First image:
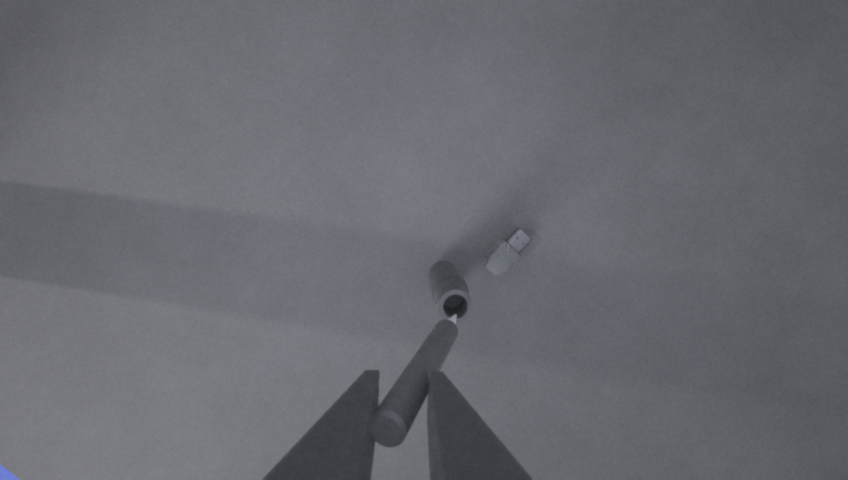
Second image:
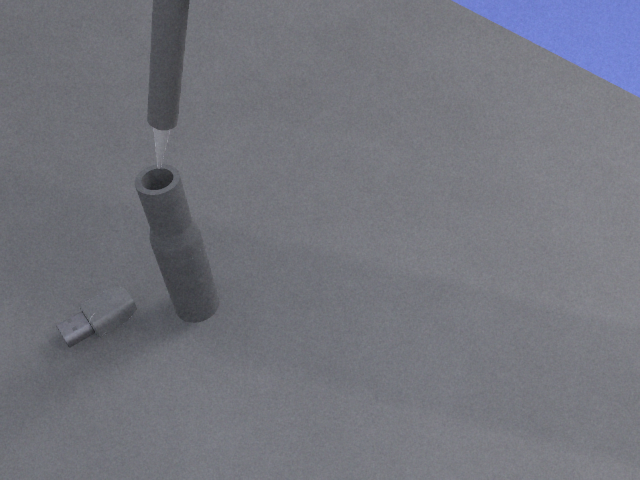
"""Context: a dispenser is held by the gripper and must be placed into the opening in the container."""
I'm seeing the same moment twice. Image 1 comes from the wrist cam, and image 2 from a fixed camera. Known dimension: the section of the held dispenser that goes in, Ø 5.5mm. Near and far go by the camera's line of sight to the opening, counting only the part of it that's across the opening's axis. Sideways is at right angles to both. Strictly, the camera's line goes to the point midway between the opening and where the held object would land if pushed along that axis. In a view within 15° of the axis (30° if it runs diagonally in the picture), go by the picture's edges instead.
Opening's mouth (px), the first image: [455, 306]
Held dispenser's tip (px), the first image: [455, 315]
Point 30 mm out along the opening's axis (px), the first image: [464, 328]
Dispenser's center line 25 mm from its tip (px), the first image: [443, 336]
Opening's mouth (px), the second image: [157, 179]
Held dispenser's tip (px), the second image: [159, 167]
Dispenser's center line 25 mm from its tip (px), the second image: [163, 104]
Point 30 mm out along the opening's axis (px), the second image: [132, 100]
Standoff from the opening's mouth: 2 mm
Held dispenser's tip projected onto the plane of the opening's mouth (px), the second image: [160, 172]
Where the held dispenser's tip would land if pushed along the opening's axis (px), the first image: [455, 313]

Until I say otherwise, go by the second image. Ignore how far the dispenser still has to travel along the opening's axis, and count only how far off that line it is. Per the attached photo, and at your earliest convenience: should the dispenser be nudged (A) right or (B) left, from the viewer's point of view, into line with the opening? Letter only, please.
B

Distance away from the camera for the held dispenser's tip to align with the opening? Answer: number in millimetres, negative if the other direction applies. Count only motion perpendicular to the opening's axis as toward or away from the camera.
-3

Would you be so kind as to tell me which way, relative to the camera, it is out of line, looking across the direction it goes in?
Away from the camera

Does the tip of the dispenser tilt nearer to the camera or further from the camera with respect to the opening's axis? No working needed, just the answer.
Further

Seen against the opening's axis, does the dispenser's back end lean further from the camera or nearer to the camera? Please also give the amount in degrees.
6 deg nearer
